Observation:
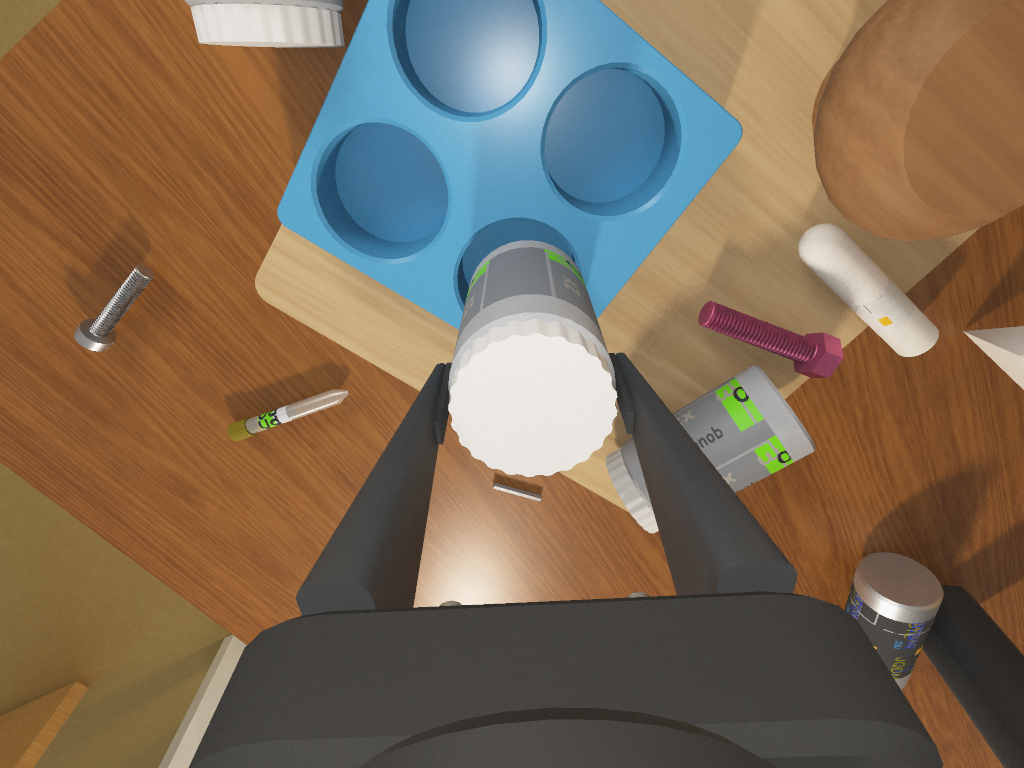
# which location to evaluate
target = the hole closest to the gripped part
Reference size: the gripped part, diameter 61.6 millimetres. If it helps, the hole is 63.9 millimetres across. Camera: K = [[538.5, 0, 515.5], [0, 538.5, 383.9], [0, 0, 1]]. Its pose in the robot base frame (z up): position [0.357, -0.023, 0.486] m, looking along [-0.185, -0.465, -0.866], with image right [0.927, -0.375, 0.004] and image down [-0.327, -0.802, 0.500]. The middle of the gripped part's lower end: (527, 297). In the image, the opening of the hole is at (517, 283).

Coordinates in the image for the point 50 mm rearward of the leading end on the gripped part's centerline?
(529, 337)
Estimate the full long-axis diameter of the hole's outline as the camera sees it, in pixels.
121 px
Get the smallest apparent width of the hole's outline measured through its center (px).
116 px
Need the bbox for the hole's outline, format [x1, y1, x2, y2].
[457, 221, 578, 338]
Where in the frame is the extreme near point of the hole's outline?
(515, 221)
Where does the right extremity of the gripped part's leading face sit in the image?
(581, 295)
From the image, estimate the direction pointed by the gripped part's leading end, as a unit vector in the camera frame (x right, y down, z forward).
[0.00, -0.49, 0.87]
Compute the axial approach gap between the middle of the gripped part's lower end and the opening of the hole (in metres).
0.0038 m
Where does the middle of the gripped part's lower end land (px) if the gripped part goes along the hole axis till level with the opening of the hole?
(526, 295)
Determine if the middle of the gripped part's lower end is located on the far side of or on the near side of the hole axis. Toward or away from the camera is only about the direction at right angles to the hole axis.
Far side
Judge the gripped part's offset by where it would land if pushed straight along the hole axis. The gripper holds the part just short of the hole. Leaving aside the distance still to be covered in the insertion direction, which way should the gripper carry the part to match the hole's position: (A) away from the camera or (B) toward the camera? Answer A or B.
B
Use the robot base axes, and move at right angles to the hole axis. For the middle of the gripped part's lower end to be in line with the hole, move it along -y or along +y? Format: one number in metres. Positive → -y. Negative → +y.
-0.0080
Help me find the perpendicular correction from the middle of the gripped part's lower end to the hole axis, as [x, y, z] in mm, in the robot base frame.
[-2.0, 8.0, 0.0]
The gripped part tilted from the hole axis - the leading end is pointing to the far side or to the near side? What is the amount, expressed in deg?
Far side, 1 degree
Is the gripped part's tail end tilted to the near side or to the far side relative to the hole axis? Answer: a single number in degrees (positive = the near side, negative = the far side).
1
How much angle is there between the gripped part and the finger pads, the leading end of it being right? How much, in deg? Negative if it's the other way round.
0
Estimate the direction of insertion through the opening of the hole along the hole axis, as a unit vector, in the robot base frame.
[0.00, 0.00, -1.00]
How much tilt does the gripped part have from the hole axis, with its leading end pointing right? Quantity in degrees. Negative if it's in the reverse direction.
0
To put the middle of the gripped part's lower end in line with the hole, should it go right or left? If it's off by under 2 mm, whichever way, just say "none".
Left
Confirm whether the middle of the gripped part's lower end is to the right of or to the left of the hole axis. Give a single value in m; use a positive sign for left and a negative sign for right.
-0.0046
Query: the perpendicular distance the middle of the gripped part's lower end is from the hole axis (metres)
0.0082 m
